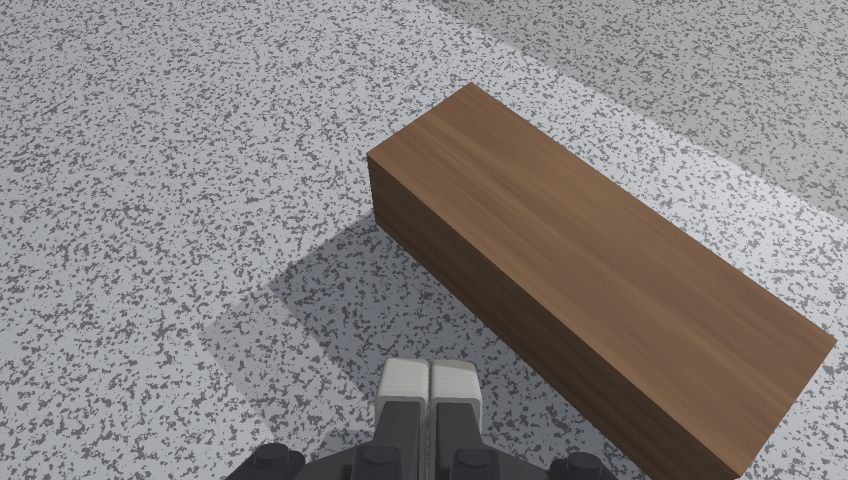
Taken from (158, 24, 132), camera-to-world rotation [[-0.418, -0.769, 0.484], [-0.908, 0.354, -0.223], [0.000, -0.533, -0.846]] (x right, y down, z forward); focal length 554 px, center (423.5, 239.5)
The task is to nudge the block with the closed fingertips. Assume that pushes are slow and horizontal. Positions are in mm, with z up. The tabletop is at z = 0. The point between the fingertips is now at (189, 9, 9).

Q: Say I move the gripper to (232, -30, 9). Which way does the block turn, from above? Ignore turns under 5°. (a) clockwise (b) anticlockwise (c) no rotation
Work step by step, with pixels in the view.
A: The push goes from (428, 404) to (492, 202).
In the view, it goes mostly up.
The center of mass is at (562, 270). Projected to the push's height, it's at (557, 282).
The push's line passes left of the center of mass.
Pushing up, left of the center of mass, turns it clockwise.
Answer: a
